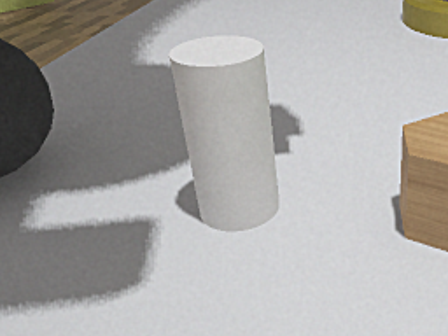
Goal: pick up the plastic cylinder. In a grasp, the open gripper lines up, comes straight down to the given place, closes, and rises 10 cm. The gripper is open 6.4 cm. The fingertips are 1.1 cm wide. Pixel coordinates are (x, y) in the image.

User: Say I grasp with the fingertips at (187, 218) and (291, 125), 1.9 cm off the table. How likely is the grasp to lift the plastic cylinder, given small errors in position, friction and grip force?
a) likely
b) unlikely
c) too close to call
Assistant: a
